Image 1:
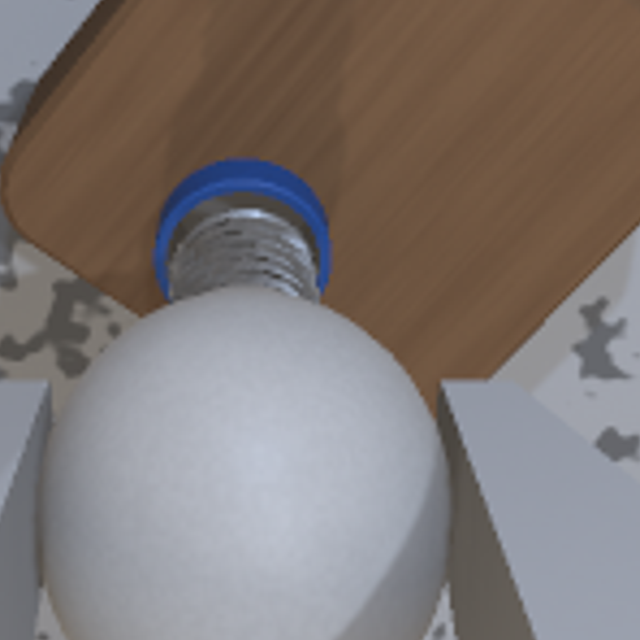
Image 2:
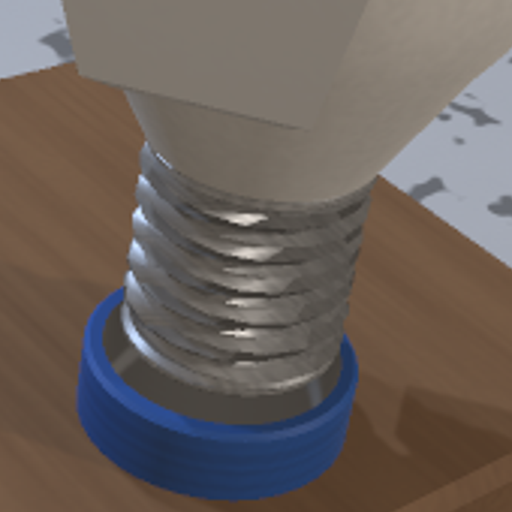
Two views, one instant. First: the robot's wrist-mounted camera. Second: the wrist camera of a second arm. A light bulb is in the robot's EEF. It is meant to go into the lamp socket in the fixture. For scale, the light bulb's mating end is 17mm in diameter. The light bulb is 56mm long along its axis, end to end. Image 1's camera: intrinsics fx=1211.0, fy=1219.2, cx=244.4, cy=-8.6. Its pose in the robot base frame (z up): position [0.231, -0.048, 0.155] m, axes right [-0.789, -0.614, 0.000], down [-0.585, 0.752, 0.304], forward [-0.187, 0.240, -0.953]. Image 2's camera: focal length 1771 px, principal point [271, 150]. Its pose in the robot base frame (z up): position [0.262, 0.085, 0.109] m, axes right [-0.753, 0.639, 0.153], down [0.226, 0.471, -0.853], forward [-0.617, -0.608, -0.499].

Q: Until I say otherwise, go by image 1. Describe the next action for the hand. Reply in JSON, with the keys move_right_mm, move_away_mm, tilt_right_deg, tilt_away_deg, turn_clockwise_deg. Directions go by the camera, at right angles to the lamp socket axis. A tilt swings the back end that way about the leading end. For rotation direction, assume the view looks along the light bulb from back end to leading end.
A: {"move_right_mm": -0.2, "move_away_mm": -0.3, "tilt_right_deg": 0, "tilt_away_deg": 0, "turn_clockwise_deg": 0}
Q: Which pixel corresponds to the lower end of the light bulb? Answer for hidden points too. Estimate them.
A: [244, 270]
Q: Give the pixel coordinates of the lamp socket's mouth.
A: [242, 262]
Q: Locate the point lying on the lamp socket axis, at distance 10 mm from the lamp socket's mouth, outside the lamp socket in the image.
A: [242, 310]
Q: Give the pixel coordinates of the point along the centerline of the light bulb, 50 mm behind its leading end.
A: [244, 615]
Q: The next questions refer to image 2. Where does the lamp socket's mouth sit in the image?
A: [222, 346]
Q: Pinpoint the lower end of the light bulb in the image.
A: [229, 330]
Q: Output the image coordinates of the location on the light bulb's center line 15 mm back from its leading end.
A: [259, 159]
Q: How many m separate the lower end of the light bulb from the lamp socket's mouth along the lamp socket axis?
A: 0.0014 m
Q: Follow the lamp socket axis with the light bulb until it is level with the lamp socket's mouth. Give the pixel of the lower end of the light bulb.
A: [226, 345]
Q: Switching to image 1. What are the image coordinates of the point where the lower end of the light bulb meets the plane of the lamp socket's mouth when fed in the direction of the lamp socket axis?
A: [244, 264]
